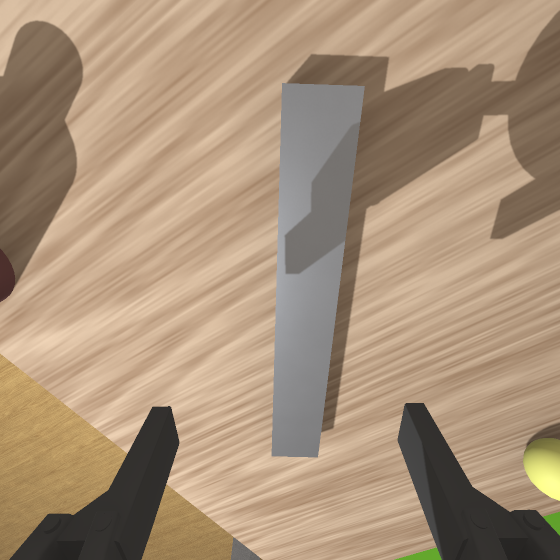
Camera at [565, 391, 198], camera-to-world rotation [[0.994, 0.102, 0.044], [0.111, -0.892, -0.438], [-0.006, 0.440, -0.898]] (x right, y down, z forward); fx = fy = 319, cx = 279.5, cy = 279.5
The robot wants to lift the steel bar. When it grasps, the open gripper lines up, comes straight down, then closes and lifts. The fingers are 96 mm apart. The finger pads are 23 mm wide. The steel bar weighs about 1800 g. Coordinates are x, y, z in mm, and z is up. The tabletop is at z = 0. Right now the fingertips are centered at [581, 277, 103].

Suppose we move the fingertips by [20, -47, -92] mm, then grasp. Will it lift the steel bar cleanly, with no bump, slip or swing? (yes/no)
no

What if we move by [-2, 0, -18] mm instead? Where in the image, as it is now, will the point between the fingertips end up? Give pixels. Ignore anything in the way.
[282, 391]
